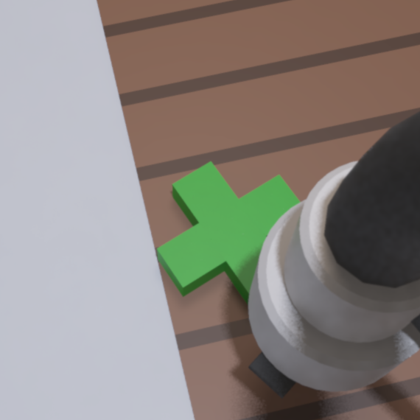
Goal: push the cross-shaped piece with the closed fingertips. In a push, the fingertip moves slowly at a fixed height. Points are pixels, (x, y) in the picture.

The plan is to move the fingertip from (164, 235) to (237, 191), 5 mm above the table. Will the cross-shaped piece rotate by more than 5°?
Yes
